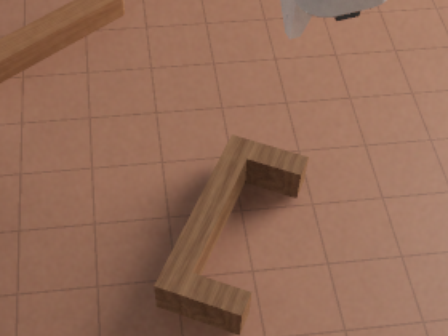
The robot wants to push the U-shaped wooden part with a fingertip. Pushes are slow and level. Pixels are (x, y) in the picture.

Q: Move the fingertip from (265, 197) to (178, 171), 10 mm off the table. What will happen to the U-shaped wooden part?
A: It slides, and turns counterclockwise by about 30° (seen from above).
